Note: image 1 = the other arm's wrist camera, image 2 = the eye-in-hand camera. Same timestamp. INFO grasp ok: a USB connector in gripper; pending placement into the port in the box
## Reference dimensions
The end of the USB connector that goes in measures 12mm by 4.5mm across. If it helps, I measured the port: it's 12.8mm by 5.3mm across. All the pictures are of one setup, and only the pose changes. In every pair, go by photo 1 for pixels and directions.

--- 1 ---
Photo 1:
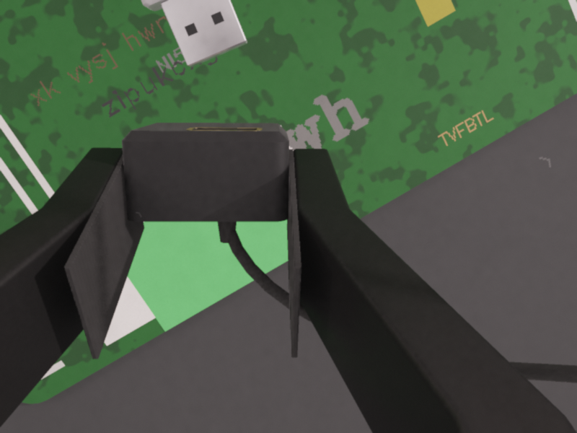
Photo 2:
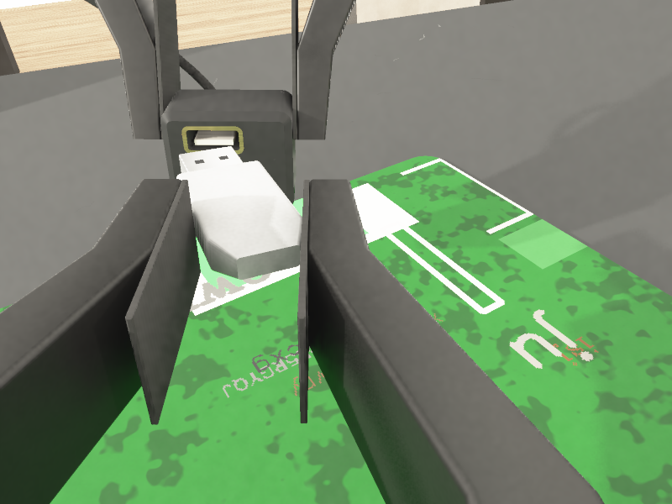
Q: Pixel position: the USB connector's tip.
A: (218, 54)

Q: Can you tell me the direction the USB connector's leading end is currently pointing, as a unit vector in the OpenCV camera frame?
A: [0.38, 0.89, 0.25]

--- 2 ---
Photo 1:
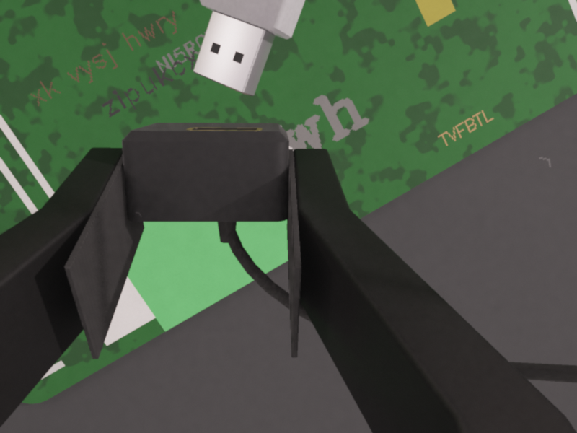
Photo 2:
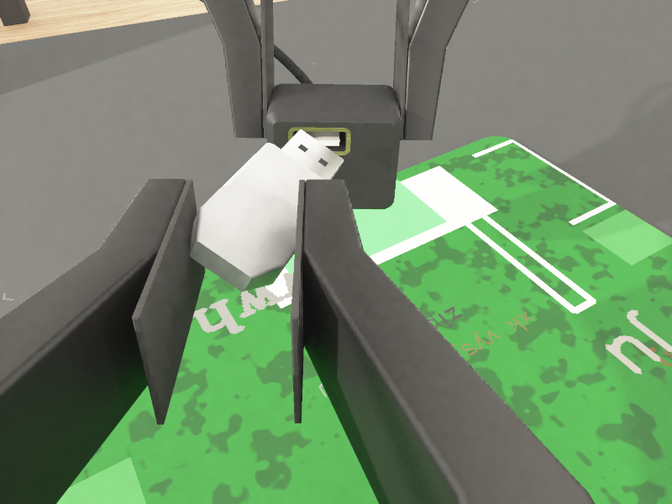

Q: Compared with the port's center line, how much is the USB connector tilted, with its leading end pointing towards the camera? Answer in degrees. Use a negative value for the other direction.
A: -4

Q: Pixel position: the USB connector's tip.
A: (223, 84)

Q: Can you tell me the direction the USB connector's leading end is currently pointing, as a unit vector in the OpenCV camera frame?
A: [-0.36, 0.90, 0.24]

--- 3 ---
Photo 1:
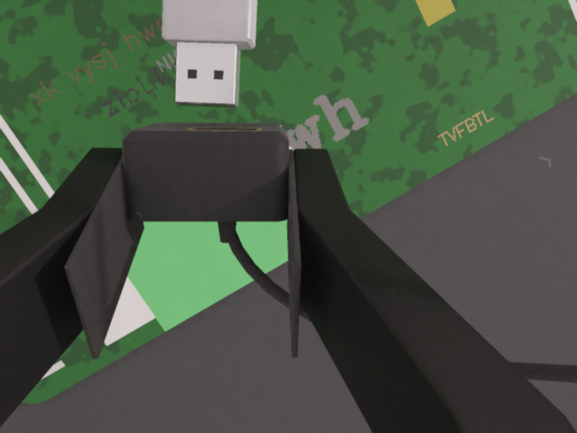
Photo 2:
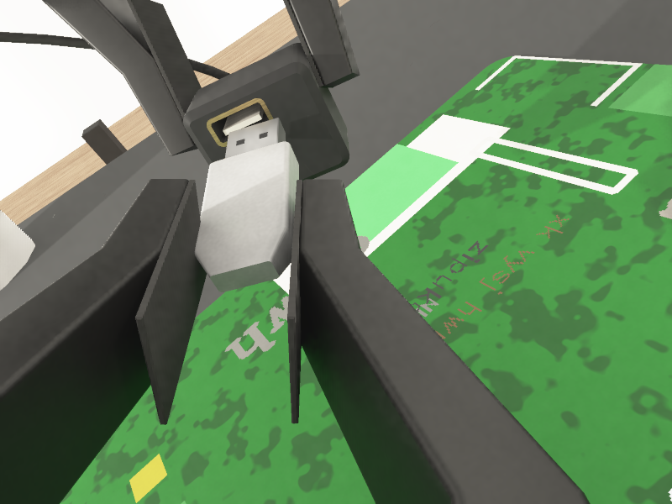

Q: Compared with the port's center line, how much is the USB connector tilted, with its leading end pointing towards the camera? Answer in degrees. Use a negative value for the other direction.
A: +9

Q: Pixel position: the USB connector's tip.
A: (207, 105)

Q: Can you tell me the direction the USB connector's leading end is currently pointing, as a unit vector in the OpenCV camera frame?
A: [-0.05, 1.00, 0.08]

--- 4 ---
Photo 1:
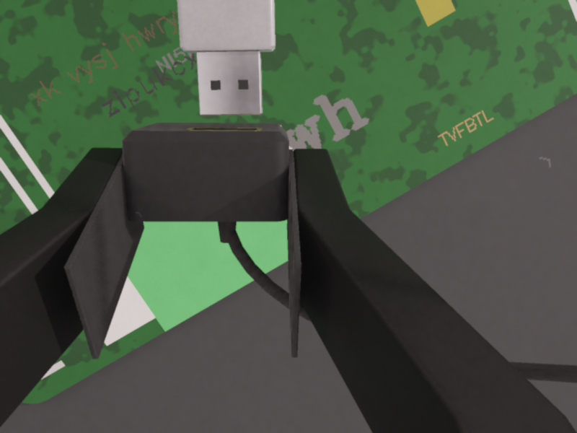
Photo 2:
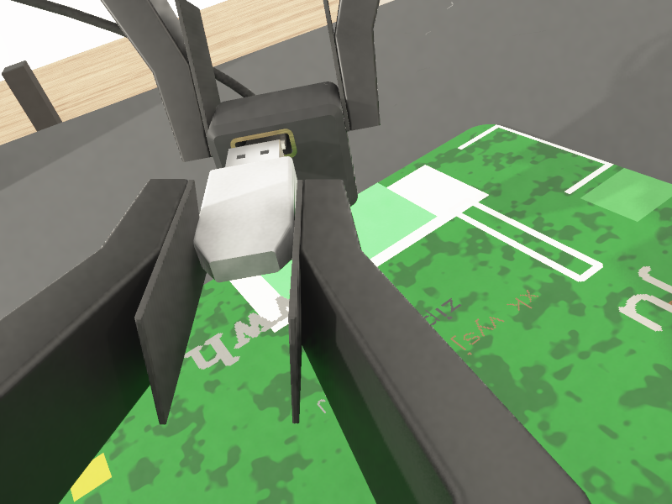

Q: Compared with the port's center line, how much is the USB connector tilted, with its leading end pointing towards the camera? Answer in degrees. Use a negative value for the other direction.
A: +1

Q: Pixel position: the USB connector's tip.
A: (231, 114)

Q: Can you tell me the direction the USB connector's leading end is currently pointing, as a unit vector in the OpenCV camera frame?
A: [0.02, 0.97, 0.24]

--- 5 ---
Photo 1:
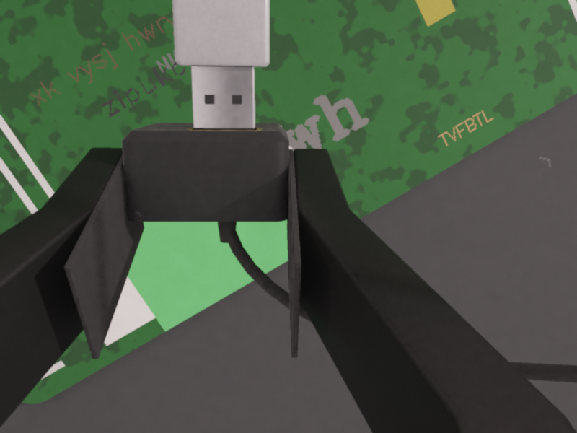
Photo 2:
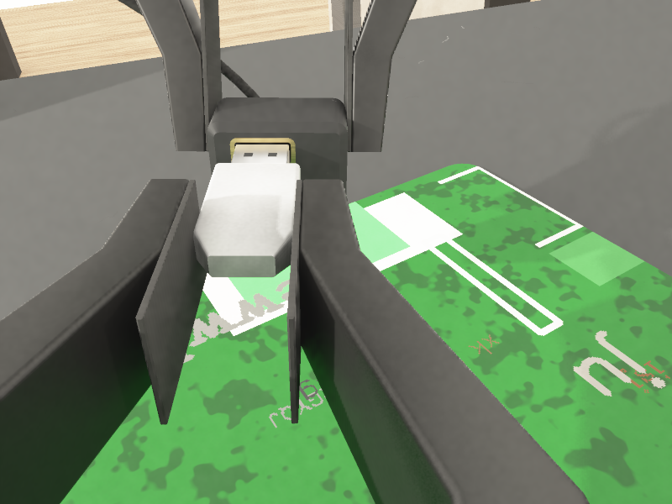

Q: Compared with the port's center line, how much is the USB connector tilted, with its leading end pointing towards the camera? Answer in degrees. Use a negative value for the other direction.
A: 0

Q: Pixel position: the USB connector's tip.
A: (225, 128)

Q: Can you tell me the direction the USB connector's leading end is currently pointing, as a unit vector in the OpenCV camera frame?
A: [-0.01, 0.97, 0.24]

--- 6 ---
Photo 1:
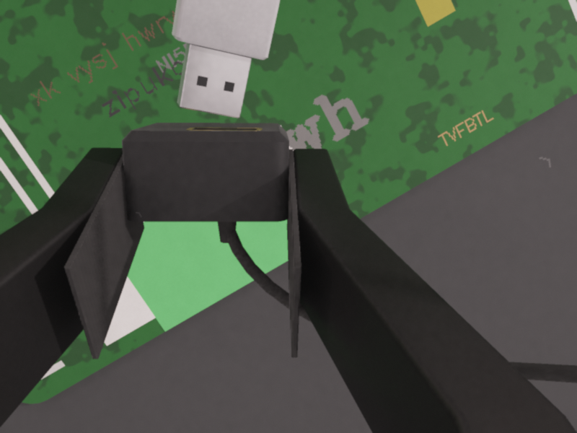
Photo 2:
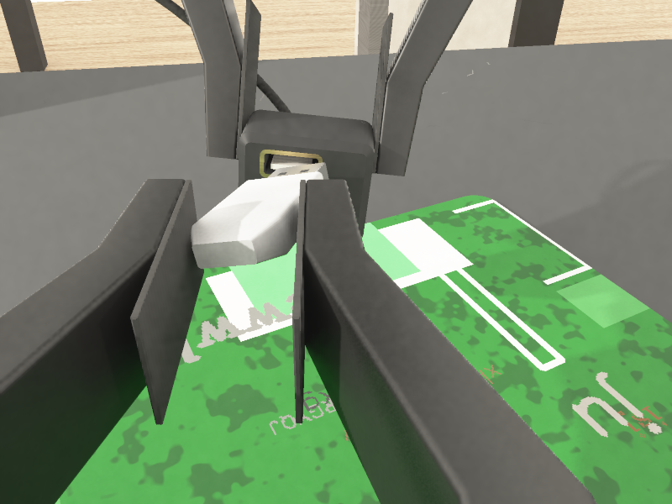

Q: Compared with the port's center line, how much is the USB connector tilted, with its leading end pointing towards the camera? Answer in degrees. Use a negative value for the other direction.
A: -7

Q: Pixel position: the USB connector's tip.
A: (208, 110)

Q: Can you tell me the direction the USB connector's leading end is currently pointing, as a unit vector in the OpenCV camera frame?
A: [-0.23, 0.92, 0.33]
